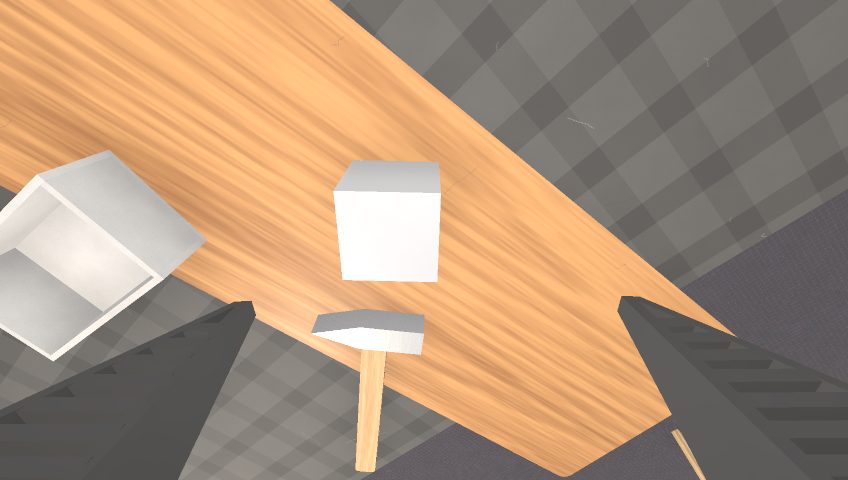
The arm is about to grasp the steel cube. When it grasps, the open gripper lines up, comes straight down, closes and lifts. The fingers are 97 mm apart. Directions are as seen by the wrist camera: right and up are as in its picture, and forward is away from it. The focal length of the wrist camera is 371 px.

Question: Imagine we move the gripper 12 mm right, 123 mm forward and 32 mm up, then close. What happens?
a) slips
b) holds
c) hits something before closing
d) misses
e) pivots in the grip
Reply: c

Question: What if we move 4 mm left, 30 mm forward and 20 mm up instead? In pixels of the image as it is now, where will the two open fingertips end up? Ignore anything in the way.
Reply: (281, 236) and (561, 231)

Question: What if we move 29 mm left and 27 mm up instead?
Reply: (144, 207) and (507, 200)

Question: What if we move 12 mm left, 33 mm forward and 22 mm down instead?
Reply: (262, 351) and (535, 348)

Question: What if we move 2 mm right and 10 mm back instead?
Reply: (242, 315) and (649, 311)

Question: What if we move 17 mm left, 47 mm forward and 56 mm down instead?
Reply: (266, 426) and (512, 425)

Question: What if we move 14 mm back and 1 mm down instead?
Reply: (227, 322) and (650, 317)

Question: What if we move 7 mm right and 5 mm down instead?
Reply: (281, 325) and (647, 321)
